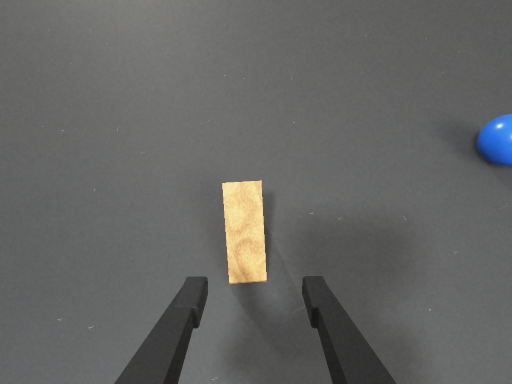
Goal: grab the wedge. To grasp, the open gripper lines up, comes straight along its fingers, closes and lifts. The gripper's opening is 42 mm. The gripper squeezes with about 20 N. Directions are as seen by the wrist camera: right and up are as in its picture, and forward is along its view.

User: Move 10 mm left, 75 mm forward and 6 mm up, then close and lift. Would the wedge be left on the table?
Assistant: No.

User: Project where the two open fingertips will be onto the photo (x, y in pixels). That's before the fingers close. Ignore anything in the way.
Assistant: (211, 242) and (270, 242)

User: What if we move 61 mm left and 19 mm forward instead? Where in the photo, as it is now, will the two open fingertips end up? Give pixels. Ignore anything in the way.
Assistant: (95, 273) and (177, 273)

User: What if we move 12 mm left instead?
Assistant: (181, 286) and (275, 286)

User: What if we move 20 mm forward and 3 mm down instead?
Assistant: (214, 279) and (296, 279)

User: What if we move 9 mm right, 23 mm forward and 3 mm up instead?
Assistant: (231, 266) and (311, 266)
